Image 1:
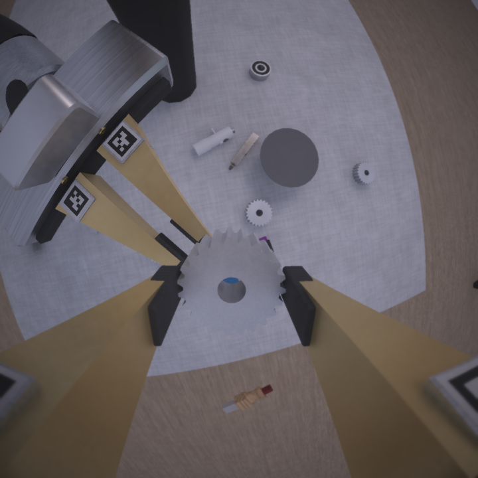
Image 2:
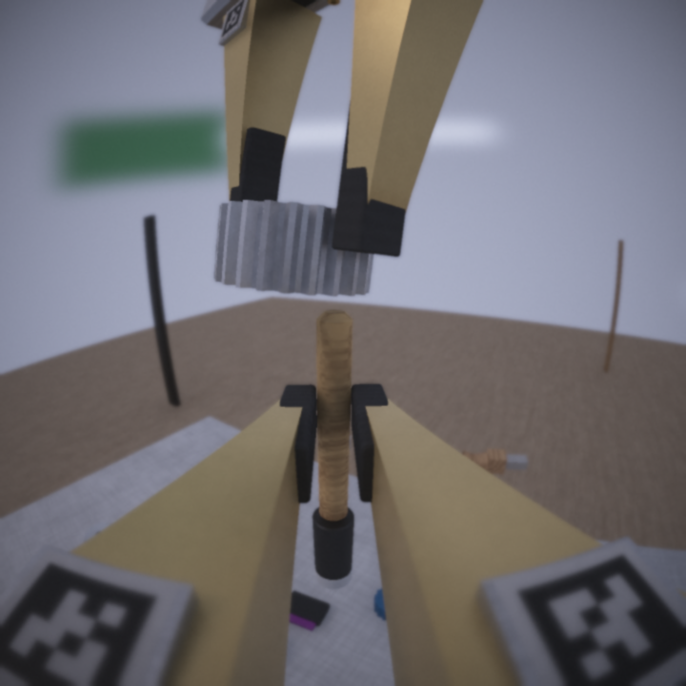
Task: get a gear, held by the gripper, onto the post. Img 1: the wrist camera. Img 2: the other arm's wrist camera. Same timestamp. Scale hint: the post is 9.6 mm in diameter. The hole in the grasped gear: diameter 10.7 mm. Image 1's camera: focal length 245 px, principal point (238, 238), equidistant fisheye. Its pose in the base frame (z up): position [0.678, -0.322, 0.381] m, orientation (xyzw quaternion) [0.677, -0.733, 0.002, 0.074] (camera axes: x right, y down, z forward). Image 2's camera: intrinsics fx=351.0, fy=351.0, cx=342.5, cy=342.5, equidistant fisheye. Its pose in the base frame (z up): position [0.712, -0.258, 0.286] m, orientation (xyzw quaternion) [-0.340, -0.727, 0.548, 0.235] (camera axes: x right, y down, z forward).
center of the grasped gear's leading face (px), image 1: (231, 272)
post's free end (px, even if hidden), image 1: (211, 282)
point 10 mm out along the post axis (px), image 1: (211, 290)
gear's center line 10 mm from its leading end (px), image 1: (231, 281)
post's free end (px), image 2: (334, 311)
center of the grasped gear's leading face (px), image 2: (291, 283)
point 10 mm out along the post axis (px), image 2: (335, 273)
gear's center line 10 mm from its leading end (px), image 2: (295, 245)
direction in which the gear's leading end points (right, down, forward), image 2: [-0.12, 0.96, 0.26]
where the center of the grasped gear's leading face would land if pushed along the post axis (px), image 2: (291, 309)
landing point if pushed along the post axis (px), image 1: (230, 268)

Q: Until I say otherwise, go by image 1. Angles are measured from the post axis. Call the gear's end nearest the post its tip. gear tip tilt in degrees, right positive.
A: 4

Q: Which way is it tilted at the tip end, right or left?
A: right

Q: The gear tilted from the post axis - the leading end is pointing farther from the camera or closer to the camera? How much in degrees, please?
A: 4° closer

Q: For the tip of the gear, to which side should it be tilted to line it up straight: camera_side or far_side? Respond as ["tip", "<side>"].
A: ["tip", "far_side"]

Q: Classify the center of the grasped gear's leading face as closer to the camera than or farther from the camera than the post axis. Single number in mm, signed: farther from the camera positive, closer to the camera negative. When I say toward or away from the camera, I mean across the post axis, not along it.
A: -6

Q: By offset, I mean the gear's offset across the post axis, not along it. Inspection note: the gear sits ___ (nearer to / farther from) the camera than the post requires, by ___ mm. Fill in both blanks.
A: Nearer to, 6 mm

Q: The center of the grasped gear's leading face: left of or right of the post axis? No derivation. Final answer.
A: right

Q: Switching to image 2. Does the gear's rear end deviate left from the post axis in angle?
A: no

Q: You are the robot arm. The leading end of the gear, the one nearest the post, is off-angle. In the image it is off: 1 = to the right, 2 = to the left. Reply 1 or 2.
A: 2
